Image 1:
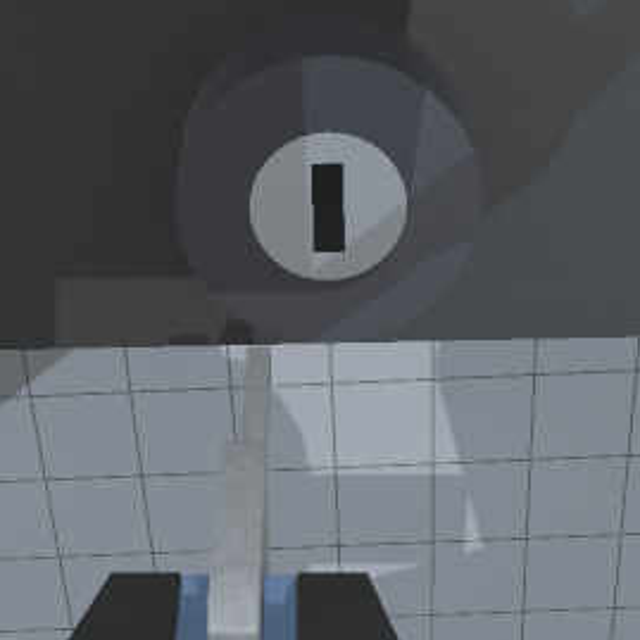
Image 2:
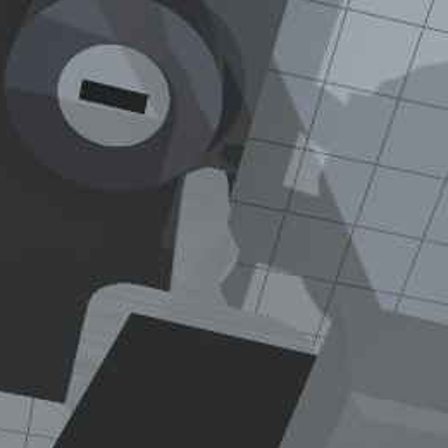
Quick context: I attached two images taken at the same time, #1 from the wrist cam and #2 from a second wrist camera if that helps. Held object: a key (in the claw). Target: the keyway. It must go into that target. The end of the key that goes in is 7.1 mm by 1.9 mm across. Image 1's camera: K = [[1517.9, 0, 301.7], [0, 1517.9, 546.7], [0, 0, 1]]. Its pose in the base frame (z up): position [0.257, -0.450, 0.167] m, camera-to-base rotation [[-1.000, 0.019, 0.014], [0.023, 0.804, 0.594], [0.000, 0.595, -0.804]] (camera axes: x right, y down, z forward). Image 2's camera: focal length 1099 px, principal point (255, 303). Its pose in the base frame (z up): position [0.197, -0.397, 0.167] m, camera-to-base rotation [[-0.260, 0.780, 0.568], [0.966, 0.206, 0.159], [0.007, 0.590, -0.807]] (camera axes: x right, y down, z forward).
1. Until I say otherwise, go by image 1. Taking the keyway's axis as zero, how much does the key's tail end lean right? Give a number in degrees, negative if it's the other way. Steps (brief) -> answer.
Tip at (260, 365)
30 mm back along its center line: (248, 567)
If it were straight, that would be at (250, 574)
The difference has a component of 2.6 px left
At about 13.95 px/mm, that's 2.6 / 13.95 = 0.2 mm
Its tail end leans asin(0.2 / 30) = 0° that way
So: 0
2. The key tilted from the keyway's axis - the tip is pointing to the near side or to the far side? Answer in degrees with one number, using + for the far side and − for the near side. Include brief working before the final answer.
Tip at (260, 365)
30 mm back along its center line: (248, 567)
If it were straight, that would be at (250, 574)
The difference has a component of 6.1 px to the near side
At about 11.09 px/mm, that's 6.1 / 11.09 = 0.6 mm
Its tail end leans asin(0.6 / 30) = 1° that way, so its tip points to the far side
So: 1
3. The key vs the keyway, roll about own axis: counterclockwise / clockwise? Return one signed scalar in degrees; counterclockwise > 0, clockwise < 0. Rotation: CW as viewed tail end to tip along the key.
-1
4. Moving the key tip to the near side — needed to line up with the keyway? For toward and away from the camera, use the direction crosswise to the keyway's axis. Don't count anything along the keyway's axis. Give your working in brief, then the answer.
Image 1: tip at (260, 365), keyway at (328, 208)
Image 2: tip at (214, 175), keyway at (113, 96)
Let g be the gap along the axis, d the offset away from image 1's camera, and s the offset to the right in image 1
s ≈ -5.7 mm
In image 1 it looks 13.2 mm out along the axis: 0.41 g + 0.91 d + 0.05 s = 13.2
In image 2 it looks 13.8 mm across the axis (right is positive): 1.0 d + 0.03 s = 13.8
Solving: g = 1.9 mm, d = 14.0 mm
So: yes
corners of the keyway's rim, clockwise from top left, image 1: (311, 163), (344, 162), (344, 251), (313, 252)
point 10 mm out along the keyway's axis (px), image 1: (330, 261)
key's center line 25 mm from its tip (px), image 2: (204, 296)
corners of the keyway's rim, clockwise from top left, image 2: (82, 78), (148, 94), (144, 114), (78, 99)
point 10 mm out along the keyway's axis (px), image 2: (104, 136)
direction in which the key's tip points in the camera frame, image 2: [0.01, -0.59, 0.81]
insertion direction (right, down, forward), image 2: [-0.01, -0.59, 0.81]
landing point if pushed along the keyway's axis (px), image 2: (214, 168)
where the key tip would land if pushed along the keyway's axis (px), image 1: (260, 355)
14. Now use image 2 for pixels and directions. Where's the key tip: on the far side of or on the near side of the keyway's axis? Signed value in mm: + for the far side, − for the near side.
7.6
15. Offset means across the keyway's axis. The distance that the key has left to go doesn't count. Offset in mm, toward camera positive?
-7.6 mm
